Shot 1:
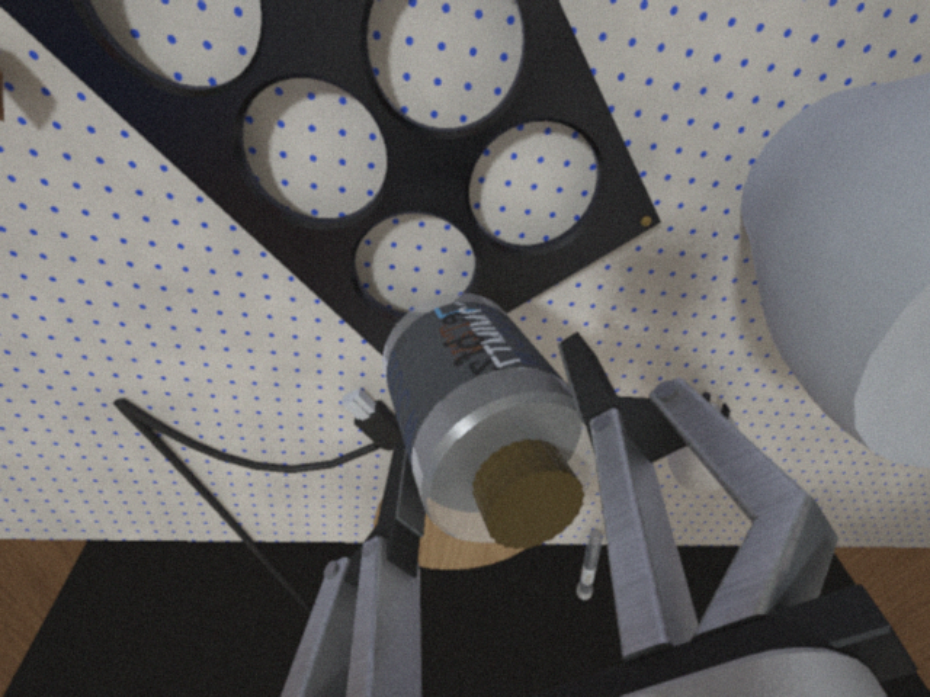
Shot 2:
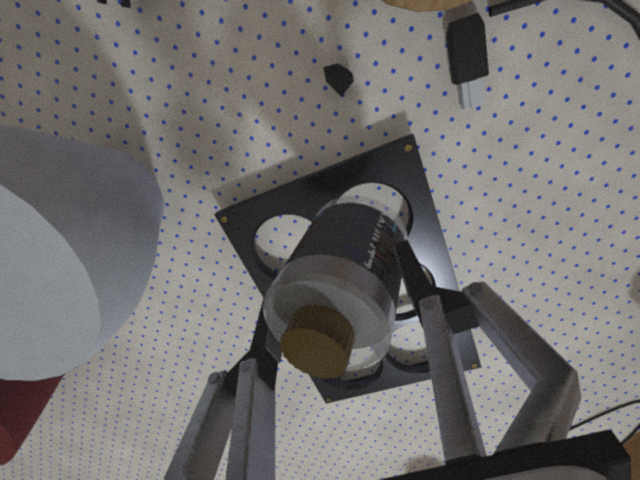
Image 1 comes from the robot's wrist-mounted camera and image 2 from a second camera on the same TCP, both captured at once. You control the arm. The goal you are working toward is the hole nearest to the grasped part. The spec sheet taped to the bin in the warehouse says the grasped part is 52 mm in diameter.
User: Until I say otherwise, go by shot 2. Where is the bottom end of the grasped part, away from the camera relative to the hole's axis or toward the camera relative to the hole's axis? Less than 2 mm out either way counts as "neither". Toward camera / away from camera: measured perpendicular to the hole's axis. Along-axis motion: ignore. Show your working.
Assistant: Shot 2: leading end at (359, 237), hole at (370, 221)
Shot 1: leading end at (450, 354), hole at (415, 272)
Let g be the gap along the axis, d the offset away from shot 2's camera, and s the offset to the right in shot 2
s ≈ -8.1 mm
In shot 2 it looks 7.2 mm out along the axis: 0.41 g + 0.91 d + 0.04 s = 7.2
In shot 1 it looks 30.6 mm out along the axis: 0.51 g - 0.78 d + 0.37 s = 30.6
Solving: g = 46.5 mm, d = -12.7 mm
Answer: toward

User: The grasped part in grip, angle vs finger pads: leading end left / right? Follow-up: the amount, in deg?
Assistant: right, 16°

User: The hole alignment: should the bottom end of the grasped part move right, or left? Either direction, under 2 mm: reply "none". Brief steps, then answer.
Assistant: Leading end at (359, 237), hole at (370, 221)
Gap along the axis ≈ 46.6 mm
Pushed straight in, it lands at (356, 206)
Its miss has a component of 12.3 px left
Scale that way ≈ 1.51 px/mm
Offset = 12.3 / 1.51 = 8.1 mm
Answer: right

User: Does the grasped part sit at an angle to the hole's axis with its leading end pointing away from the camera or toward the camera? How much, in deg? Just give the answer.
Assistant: toward, 4°

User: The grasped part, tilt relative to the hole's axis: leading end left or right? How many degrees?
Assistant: right, 15°
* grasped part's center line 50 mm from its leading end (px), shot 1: (495, 436)
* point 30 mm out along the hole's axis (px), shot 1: (416, 312)
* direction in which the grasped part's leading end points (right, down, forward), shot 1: [-0.29, -0.47, 0.83]
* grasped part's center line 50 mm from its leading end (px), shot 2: (334, 298)
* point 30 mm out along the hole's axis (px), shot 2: (374, 242)
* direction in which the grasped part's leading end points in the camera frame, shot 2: [0.30, -0.53, 0.79]
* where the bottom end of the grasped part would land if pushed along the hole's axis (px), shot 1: (444, 288)

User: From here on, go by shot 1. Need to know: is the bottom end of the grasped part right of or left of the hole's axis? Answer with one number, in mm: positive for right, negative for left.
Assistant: 12.4

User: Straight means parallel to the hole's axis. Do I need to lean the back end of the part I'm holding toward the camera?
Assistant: No.

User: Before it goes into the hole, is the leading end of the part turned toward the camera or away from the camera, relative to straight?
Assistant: away
